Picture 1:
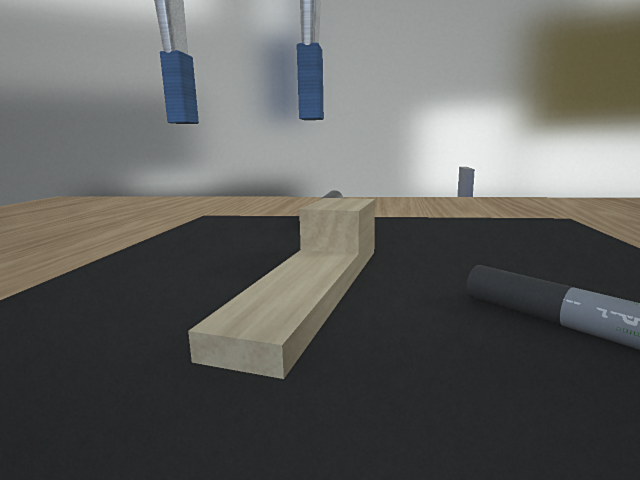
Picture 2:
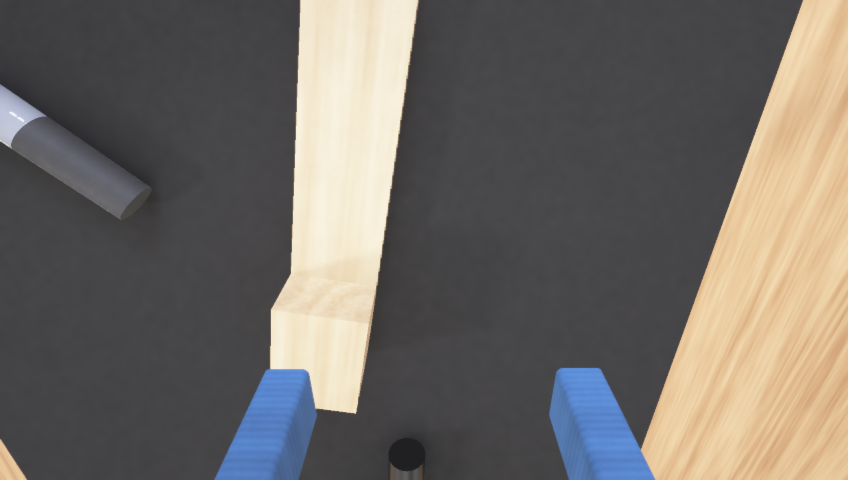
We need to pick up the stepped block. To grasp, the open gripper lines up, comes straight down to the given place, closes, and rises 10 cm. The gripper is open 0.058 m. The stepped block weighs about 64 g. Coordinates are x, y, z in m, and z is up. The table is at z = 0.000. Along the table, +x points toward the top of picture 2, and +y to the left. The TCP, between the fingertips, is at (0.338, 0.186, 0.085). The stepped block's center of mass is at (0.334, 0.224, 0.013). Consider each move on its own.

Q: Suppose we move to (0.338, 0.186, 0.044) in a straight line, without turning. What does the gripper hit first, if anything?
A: Nothing

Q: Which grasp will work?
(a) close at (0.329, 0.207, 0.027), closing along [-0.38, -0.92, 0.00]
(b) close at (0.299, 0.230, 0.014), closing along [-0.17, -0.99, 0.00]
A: (b)

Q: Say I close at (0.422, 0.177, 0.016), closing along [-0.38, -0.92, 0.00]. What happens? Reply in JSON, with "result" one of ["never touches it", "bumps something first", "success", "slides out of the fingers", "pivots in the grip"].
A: {"result": "never touches it"}

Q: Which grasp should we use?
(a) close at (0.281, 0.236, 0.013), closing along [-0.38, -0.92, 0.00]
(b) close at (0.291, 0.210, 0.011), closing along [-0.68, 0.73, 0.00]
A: (a)

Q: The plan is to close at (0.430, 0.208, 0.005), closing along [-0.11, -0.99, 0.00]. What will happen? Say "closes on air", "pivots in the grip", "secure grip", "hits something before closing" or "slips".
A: secure grip

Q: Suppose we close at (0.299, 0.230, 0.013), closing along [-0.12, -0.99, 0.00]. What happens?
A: It's held firmly, and lifts cleanly.
